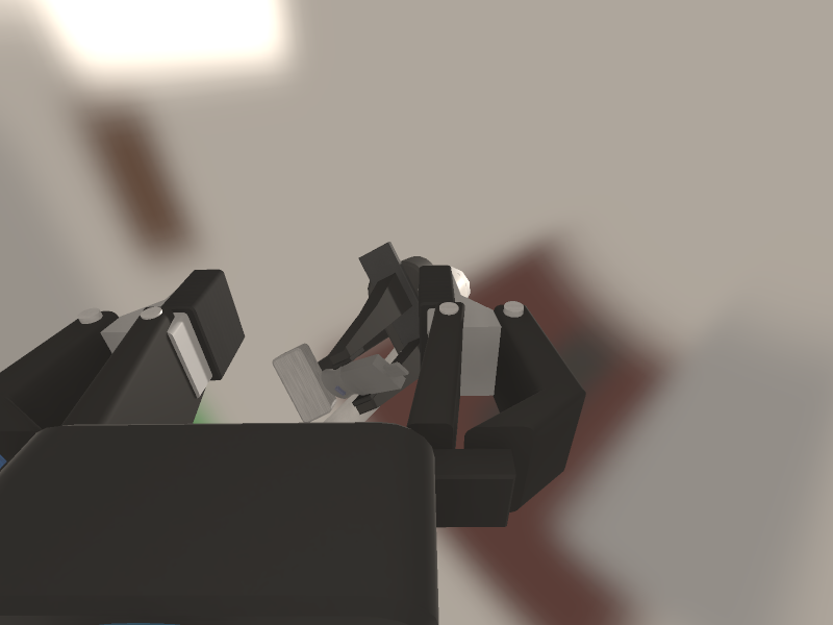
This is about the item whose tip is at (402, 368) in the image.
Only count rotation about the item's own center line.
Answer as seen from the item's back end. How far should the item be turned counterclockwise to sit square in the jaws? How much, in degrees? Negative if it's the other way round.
+24
